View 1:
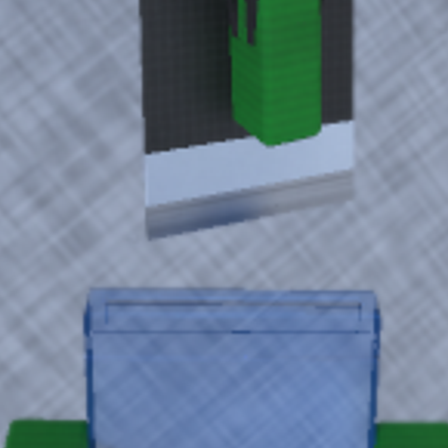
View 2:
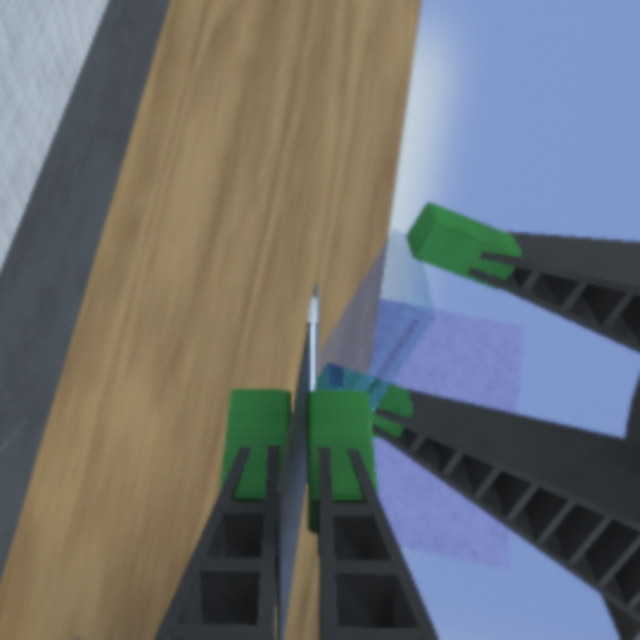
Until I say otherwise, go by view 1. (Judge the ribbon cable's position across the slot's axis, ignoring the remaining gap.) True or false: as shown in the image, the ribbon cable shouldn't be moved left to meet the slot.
False
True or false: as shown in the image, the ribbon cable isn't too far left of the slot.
True
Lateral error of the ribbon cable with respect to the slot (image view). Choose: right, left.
Right
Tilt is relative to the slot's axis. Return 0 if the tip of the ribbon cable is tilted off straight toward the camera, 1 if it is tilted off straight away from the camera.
0
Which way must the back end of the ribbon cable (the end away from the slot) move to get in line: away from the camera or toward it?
Toward it
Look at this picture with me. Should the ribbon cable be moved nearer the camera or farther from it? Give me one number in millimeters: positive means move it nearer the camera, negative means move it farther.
+13 mm
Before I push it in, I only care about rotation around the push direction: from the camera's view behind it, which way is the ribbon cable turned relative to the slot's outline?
Counterclockwise
